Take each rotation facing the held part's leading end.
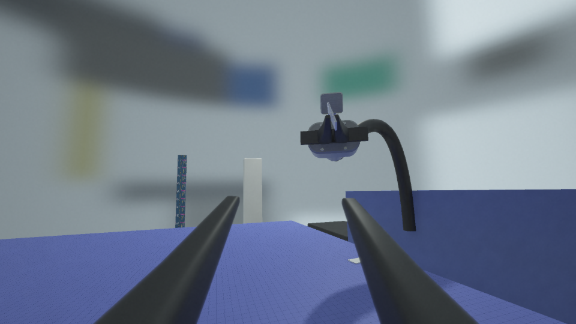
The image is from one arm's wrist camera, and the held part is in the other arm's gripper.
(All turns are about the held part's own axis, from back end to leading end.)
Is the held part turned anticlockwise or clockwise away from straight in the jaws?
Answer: Anticlockwise
